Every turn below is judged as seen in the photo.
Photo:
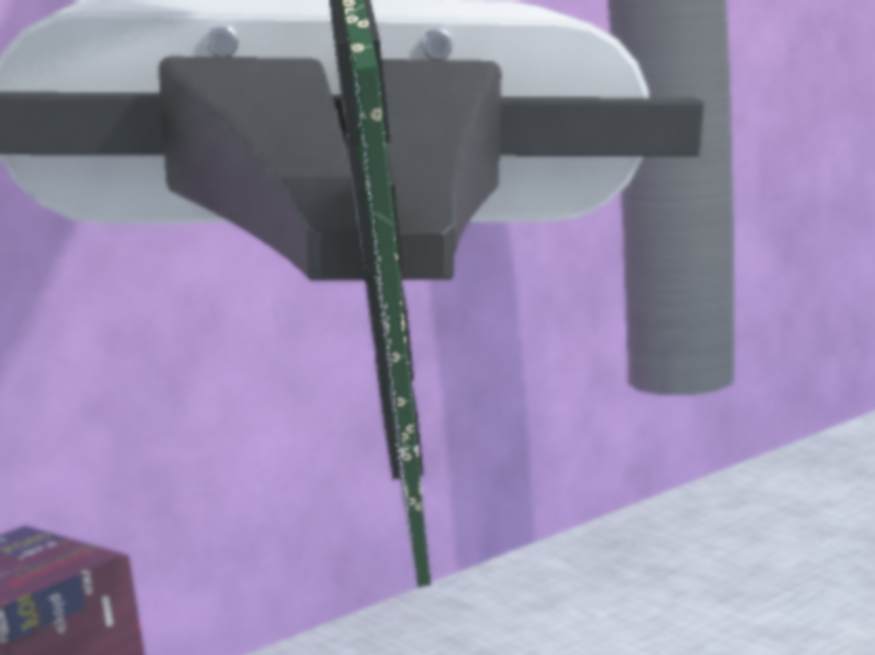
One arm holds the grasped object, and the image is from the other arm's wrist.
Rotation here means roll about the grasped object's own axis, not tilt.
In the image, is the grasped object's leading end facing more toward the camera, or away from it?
toward
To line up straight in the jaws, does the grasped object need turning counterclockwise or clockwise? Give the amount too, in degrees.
7 deg clockwise
